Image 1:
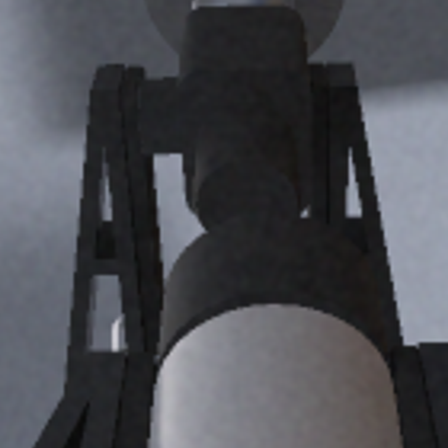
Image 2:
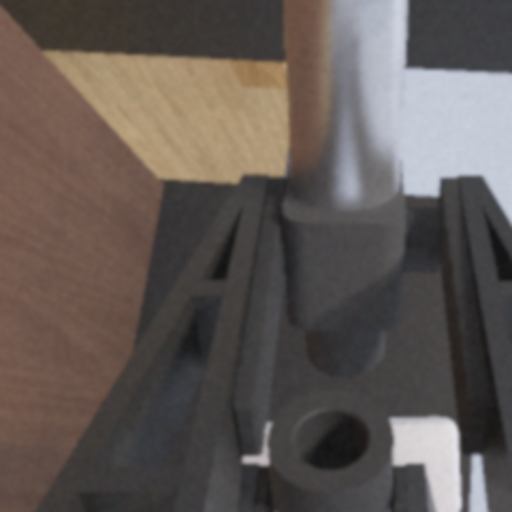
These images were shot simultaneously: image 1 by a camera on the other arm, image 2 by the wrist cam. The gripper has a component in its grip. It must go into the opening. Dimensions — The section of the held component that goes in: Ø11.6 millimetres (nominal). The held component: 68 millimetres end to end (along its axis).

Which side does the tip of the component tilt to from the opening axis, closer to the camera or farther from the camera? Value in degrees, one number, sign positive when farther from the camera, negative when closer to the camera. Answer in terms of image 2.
-4
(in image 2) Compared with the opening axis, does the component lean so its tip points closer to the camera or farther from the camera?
Closer
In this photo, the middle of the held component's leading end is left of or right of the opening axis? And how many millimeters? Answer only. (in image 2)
Right, 2.4 mm
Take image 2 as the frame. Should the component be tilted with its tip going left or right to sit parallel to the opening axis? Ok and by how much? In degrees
0°
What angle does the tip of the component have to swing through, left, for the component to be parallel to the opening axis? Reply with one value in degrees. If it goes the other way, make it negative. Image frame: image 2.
0
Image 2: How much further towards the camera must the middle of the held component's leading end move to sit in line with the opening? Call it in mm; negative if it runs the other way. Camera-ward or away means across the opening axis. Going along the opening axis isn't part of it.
0.2
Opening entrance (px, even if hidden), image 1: (271, 307)
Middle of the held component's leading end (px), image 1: (247, 205)
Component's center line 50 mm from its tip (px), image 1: (244, 8)
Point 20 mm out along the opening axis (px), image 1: (269, 204)
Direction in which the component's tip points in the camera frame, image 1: [0.05, 0.70, -0.71]
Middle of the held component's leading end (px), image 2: (345, 351)
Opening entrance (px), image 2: (331, 437)
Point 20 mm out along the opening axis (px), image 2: (328, 349)
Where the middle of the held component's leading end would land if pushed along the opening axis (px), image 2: (345, 436)
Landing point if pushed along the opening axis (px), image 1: (246, 305)
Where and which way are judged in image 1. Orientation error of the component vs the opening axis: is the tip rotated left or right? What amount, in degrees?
0°
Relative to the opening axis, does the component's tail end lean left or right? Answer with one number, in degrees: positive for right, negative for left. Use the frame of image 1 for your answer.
0
